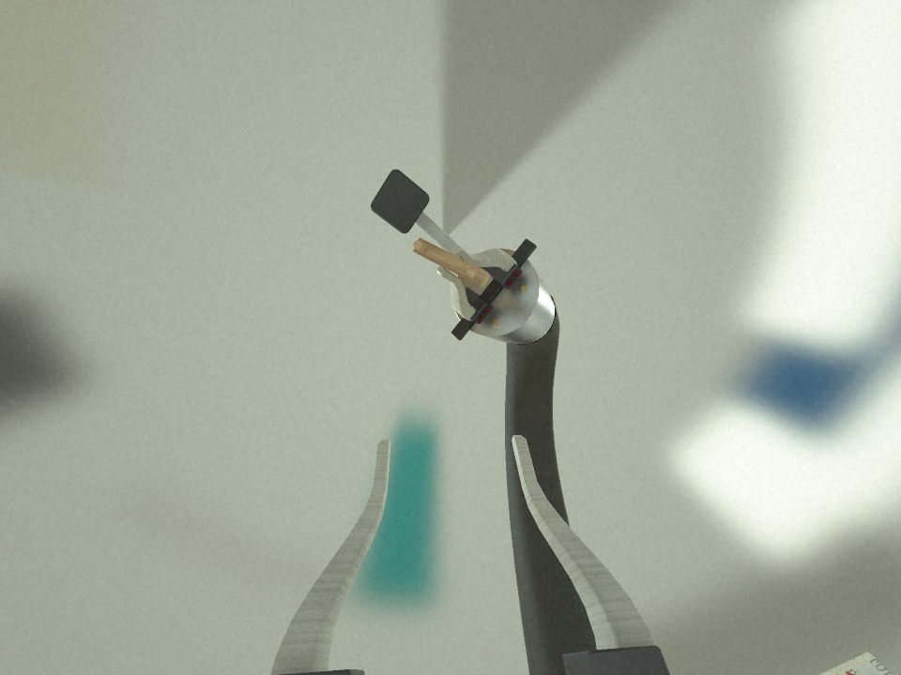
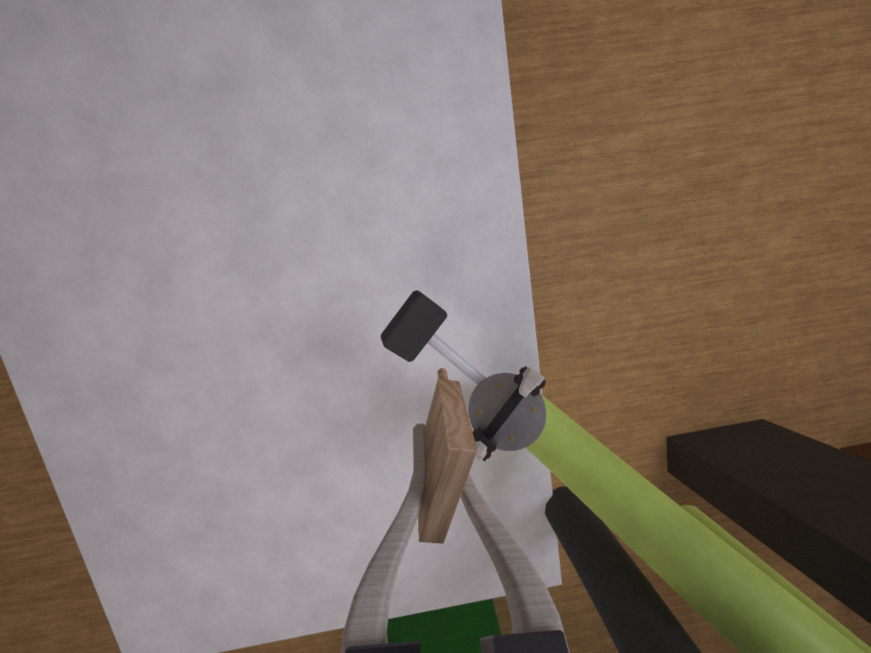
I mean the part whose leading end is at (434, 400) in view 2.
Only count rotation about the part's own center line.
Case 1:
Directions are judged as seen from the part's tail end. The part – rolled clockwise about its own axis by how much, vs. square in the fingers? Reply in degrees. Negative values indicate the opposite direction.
11

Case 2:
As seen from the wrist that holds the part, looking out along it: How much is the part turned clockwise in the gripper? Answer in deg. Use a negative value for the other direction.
11

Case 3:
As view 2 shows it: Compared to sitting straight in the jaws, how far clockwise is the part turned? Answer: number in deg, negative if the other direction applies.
11

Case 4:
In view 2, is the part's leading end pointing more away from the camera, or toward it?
Away

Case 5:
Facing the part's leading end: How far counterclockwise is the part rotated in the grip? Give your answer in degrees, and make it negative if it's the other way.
11
